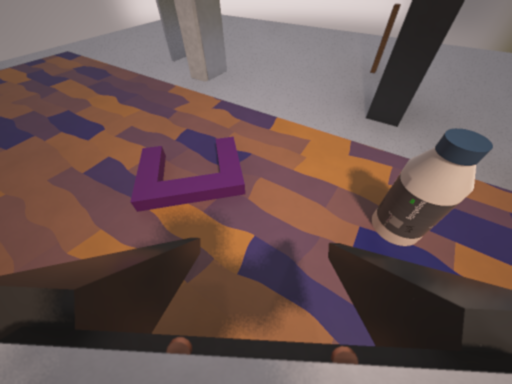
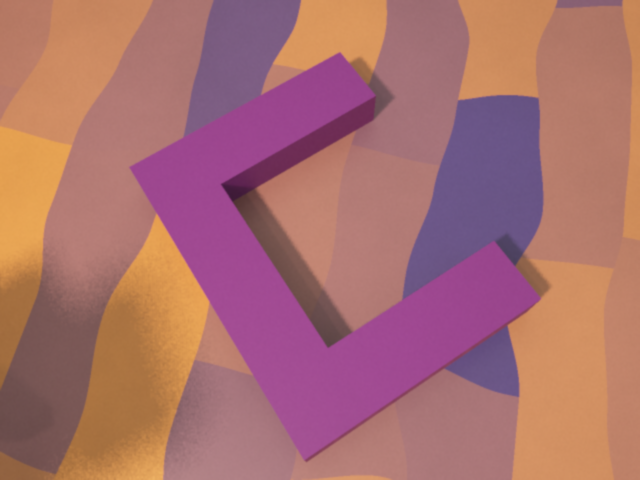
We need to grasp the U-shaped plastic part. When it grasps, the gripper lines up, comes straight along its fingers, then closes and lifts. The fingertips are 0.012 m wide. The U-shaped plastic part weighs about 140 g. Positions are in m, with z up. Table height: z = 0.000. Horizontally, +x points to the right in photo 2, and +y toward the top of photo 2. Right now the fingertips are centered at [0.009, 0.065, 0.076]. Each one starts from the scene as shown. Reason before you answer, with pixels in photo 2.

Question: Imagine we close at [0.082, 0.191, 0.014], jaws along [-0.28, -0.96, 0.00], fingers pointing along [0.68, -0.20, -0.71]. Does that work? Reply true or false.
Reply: Open fingertips: [197, 392] and [274, 181]
Their height above the table: 0.014 m
Way in: a finger hits the U-shaped plastic part at [248, 168].
Answer: false

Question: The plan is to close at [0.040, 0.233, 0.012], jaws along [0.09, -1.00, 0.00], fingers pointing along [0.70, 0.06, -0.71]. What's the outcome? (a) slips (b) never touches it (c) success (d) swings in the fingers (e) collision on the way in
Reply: Open fingertips: [145, 98] and [141, 289]
Their height above the table: 0.012 m
Way in: clear.
The fingers overlap it by 0.007 m from their tips.
They meet a corner or a slope.
That's too steep for friction to hold.
Answer: a

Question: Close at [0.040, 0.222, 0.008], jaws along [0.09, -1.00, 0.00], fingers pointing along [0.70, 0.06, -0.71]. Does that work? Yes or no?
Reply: Open fingertips: [144, 122] and [140, 317]
Their height above the table: 0.008 m
Way in: clear.
The fingers overlap it by 0.009 m from their tips.
They meet a corner or a slope.
That's too steep for friction to hold.
Answer: No

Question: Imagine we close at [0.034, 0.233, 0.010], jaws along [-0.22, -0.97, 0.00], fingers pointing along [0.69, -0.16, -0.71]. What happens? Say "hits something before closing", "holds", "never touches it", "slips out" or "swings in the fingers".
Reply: Open fingertips: [94, 287] and [164, 101]
Their height above the table: 0.010 m
Way in: clear.
The fingers overlap it by 0.005 m from their tips.
They meet a corner or a slope.
That's too steep for friction to hold.
Answer: slips out

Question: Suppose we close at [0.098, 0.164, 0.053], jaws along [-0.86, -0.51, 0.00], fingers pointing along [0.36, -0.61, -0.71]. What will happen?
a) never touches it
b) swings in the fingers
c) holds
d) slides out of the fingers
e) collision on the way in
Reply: Open fingertips: [136, 400] and [386, 256]
Their height above the table: 0.053 m
Way in: clear.
Between the pads: nothing. They close 0.042 m short of it.
Answer: a

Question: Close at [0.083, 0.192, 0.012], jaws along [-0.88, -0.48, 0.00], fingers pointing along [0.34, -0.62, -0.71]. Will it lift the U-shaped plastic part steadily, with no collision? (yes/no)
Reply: Open fingertips: [136, 334] and [340, 229]
Their height above the table: 0.012 m
Way in: clear.
The fingers overlap it by 0.016 m from their tips.
Width at the pads: 0.028 m
Once gripped, the pads press on it head-on.
Weight: about 140 g
Center of mass: [302, 251]
The pads can hold that.
Answer: yes
